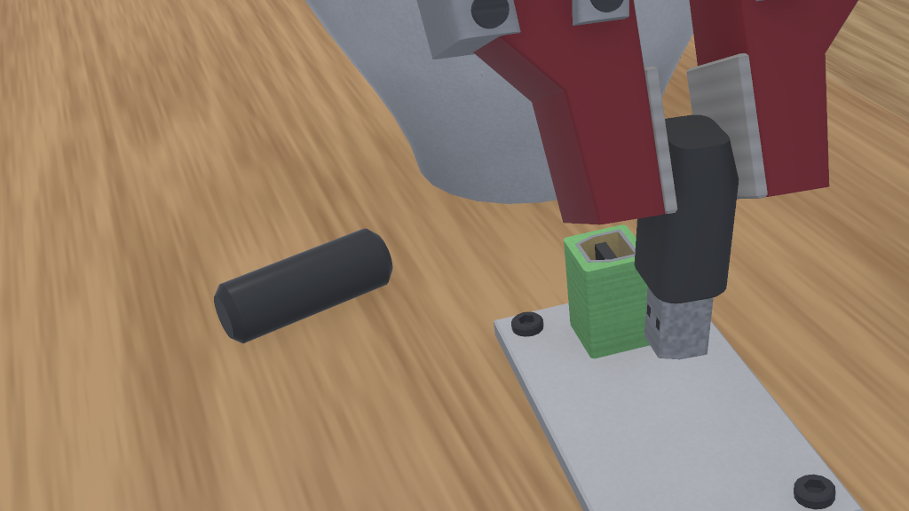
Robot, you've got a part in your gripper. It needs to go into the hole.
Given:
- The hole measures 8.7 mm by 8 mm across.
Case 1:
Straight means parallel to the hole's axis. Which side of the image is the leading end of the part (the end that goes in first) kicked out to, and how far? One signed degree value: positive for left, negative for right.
5°
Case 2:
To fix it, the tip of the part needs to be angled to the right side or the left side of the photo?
It needs to be angled to the right side.
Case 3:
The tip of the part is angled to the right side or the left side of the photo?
It is angled to the left side.
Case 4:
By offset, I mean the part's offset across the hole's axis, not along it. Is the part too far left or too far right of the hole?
right
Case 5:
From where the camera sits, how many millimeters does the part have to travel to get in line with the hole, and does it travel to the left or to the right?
10.4 mm, to the left
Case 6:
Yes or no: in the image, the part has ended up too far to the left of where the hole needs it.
No
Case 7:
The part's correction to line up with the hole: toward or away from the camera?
Away
